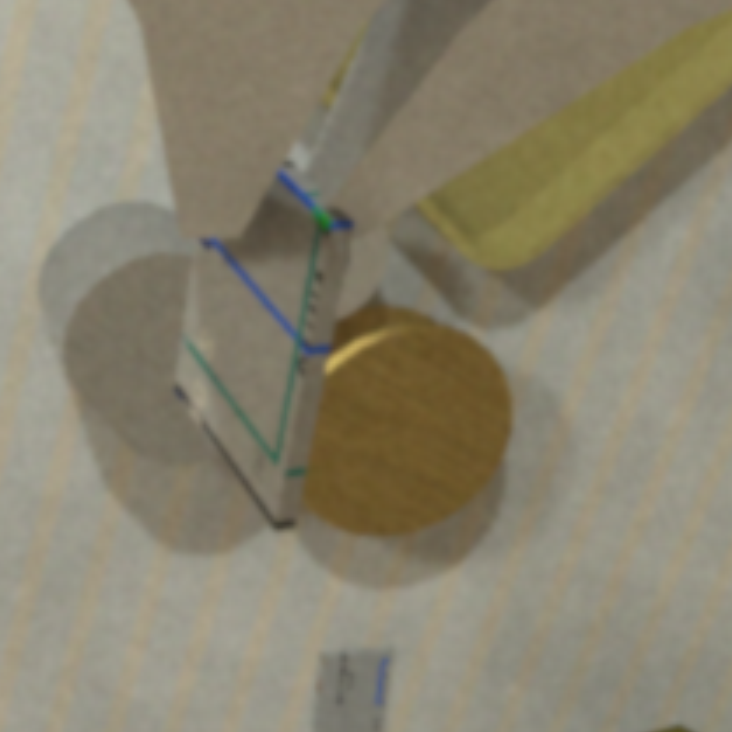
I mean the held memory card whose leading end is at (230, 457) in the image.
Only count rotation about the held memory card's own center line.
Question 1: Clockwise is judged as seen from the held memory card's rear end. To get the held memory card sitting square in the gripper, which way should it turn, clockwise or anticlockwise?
clockwise
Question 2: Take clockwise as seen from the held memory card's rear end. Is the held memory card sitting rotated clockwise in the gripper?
no
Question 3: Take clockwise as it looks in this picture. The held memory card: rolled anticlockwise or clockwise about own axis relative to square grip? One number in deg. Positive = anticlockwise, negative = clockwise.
19
